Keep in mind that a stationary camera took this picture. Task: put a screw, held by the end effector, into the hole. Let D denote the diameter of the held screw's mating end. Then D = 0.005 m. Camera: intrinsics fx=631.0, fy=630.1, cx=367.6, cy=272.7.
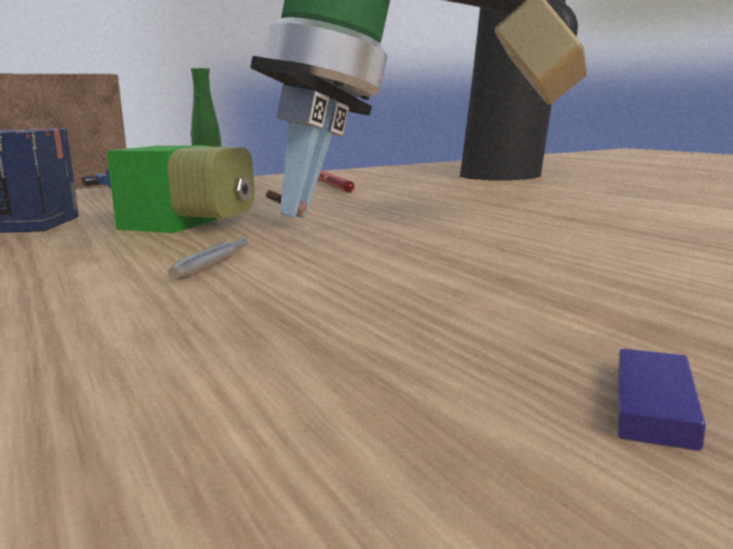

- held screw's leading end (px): (267, 193)
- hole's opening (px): (245, 188)
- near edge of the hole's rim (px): (241, 188)
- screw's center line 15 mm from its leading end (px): (292, 204)
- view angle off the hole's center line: 59.4°
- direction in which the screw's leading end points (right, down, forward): [-0.91, -0.40, 0.11]
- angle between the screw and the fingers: 100.1°
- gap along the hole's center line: 11.8 mm
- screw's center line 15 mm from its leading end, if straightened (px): (292, 194)
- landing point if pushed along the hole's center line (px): (248, 192)
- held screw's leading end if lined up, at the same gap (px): (264, 189)
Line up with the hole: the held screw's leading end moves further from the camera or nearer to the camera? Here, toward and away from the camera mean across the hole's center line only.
nearer
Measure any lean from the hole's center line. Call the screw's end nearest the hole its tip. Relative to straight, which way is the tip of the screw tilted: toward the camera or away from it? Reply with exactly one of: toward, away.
toward
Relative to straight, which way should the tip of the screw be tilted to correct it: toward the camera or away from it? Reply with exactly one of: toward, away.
away
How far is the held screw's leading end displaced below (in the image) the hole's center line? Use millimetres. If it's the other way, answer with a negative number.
2.1
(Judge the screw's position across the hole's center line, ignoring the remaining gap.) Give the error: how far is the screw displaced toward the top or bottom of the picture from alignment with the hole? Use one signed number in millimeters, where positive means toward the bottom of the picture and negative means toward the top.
+2.1 mm
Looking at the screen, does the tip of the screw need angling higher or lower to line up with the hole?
Lower
